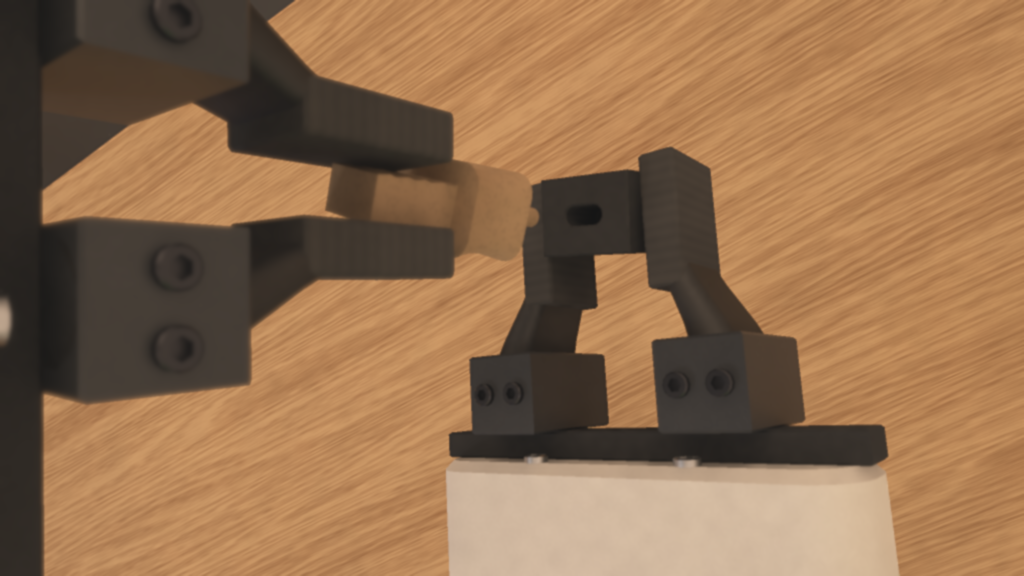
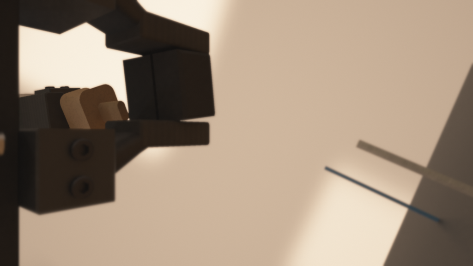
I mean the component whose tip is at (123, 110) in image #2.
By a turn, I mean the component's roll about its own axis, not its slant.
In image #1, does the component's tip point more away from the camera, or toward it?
away
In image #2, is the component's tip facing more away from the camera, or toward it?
toward
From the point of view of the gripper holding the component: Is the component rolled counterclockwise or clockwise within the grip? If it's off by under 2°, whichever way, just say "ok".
clockwise
